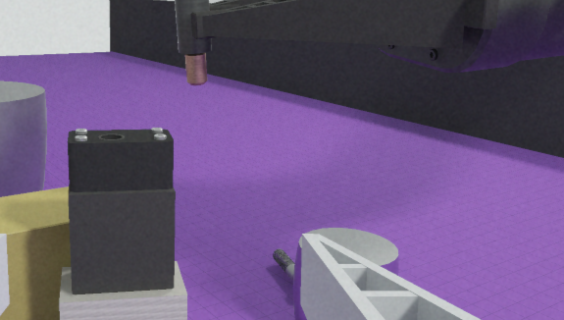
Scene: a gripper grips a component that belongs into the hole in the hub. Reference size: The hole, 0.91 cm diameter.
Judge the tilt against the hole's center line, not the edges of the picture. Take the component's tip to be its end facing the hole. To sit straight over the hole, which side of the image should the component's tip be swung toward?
Left

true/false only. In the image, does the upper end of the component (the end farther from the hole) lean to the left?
true

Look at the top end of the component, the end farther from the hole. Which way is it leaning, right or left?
Left

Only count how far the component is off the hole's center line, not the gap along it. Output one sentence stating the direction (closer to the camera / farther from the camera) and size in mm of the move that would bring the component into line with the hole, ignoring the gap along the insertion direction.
Move it 3.7 mm closer to the camera.

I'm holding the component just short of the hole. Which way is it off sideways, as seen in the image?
Right.

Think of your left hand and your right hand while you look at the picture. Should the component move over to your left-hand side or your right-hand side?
It should move over to the left-hand side.
